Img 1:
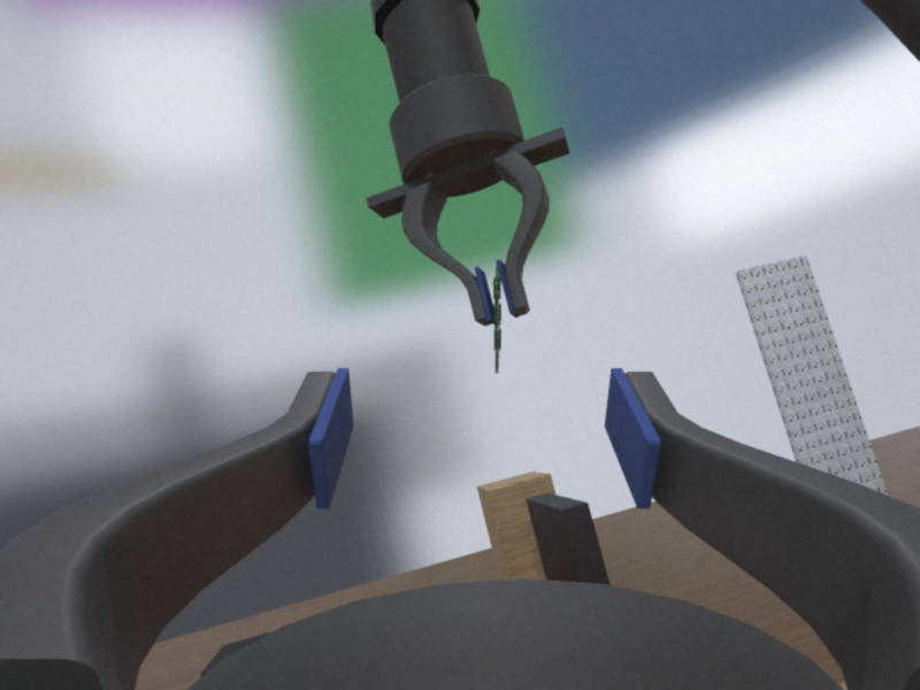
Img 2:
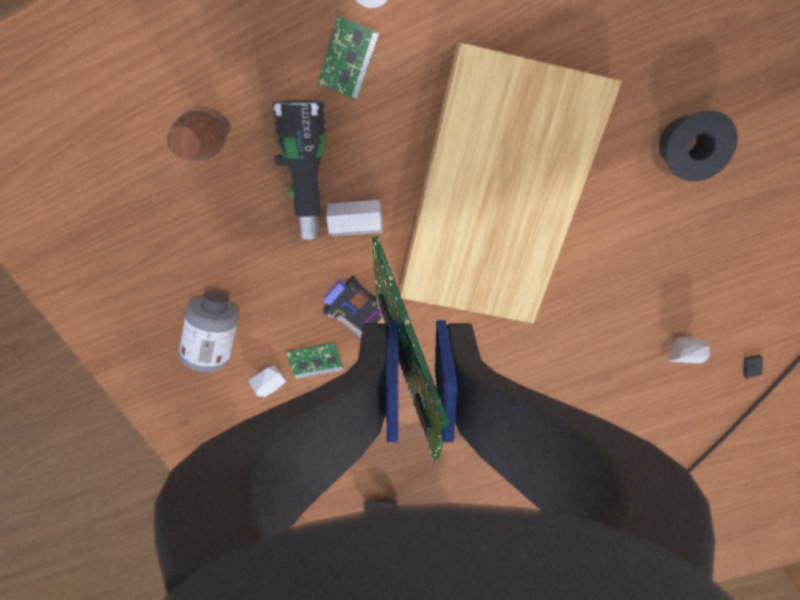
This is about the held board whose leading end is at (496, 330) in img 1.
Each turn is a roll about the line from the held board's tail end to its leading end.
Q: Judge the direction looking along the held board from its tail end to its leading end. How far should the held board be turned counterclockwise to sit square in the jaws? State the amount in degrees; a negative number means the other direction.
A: -18.2
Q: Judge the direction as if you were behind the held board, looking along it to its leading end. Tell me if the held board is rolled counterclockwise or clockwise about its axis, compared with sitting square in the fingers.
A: counterclockwise
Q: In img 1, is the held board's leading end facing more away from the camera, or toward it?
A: toward
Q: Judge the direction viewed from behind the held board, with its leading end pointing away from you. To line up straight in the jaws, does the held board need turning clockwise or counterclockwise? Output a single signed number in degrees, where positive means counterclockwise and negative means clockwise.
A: -18.2
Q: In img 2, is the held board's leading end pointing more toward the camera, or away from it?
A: away
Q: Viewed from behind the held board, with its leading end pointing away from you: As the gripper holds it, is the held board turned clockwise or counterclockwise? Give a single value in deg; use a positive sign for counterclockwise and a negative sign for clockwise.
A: 18.2
